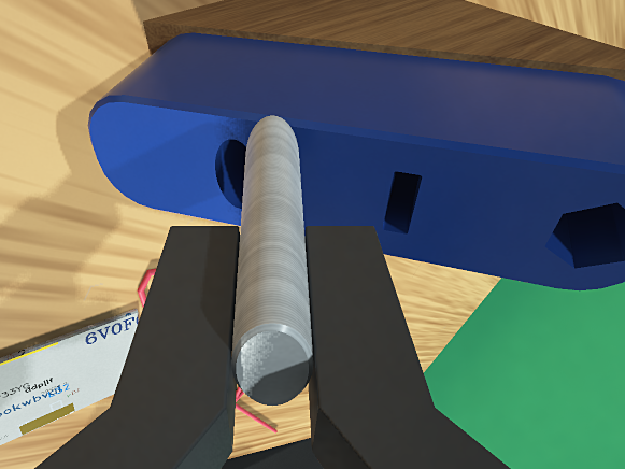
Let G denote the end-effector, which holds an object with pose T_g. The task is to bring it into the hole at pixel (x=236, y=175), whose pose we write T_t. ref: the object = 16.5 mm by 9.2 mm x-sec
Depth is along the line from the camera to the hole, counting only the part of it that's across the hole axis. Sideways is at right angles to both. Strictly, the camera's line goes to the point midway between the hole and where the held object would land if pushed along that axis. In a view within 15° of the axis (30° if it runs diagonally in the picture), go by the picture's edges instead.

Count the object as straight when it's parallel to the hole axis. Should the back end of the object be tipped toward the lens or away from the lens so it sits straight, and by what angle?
Away from the lens, 9°
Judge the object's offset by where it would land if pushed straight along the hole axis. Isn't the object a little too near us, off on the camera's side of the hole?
Yes
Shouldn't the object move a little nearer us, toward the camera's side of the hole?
No
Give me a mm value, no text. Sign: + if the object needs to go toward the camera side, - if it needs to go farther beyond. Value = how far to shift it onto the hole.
-14
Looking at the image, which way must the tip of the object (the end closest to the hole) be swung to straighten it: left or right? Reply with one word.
right
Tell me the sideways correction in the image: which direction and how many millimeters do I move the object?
Left, 4 mm
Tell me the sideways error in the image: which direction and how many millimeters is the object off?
Right, 4 mm
